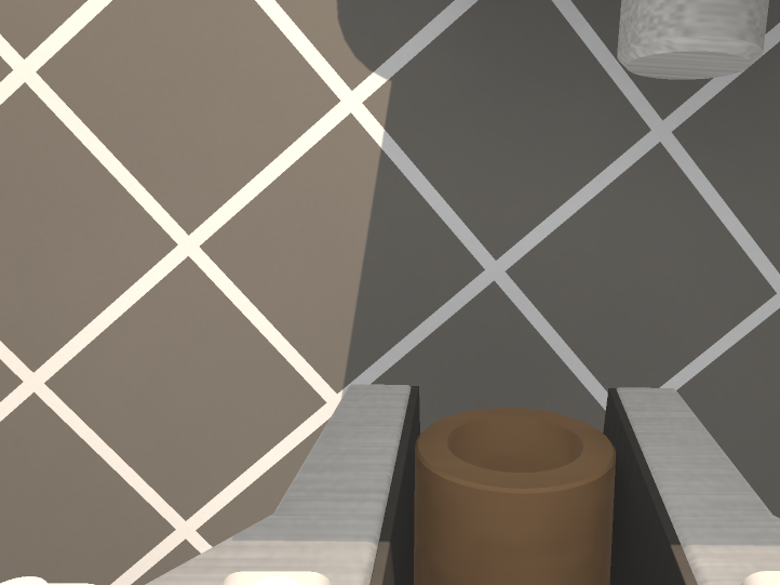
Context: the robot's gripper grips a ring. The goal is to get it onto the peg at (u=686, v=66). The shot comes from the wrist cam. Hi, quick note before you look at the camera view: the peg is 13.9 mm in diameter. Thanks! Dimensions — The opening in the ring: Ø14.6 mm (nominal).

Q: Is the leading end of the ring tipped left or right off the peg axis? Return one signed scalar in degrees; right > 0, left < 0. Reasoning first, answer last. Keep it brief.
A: Leading end at (515, 441)
10 mm back along its center line: (512, 529)
If it were straight, that would be at (509, 527)
The difference has a component of 3.3 px right
At about 9.11 px/mm, that's 3.3 / 9.11 = 0.4 mm
Its tail end leans asin(0.4 / 10) = 2° that way, so its leading end points left
Answer: -2
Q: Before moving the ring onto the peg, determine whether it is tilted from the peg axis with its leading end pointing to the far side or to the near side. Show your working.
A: If it were straight, the ring would be seen about 115° from end-on
It's seen about 113° from end-on
Its tail end leans 115 - 113 = 2° to the near side, so its leading end points to the far side
Answer: Far side
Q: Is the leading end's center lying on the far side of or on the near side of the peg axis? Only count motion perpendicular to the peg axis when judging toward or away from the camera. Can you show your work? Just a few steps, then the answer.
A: Leading end at (515, 441), peg at (686, 66)
Gap along the axis ≈ 39.8 mm
Pushed straight on, it lands at (538, 53)
Its miss has a component of 12.0 px to the near side
Scale that way ≈ 2.53 px/mm
Offset = 12.0 / 2.53 = 4.7 mm
Answer: Near side
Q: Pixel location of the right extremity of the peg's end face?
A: (748, 67)
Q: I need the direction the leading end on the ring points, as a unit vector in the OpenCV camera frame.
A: [0.02, -0.99, -0.10]
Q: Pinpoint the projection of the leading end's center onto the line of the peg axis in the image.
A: (650, 440)
